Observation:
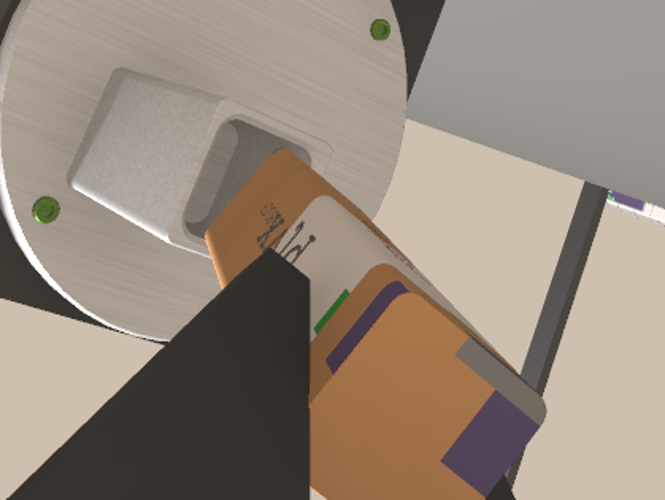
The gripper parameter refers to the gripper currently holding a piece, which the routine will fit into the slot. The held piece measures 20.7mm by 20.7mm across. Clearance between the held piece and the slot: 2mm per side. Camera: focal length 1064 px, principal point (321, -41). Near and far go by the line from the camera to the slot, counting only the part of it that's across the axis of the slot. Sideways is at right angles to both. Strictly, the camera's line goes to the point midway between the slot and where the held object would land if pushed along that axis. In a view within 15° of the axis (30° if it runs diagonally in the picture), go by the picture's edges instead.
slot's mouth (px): (253, 191)
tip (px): (286, 227)
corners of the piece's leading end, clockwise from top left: (280, 141), (369, 217), (291, 313), (199, 238)
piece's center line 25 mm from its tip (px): (314, 272)
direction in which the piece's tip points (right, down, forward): [-0.20, -0.01, 0.98]
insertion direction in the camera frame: [-0.55, -0.03, 0.83]
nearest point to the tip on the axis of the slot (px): (359, 235)
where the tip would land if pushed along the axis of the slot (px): (186, 182)
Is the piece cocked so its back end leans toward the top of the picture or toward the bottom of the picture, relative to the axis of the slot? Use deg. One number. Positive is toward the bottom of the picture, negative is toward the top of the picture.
9.1
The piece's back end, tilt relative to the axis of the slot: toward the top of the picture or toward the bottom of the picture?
down
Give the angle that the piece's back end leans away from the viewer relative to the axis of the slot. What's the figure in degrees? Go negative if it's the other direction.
-20.4
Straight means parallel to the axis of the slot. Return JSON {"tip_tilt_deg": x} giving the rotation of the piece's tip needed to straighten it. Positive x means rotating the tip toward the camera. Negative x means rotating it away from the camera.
{"tip_tilt_deg": 20.4}
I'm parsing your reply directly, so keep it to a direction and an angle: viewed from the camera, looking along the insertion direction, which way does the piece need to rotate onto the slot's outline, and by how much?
counterclockwise 15.3°
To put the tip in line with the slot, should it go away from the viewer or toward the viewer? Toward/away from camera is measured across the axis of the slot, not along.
away
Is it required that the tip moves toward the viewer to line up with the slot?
no
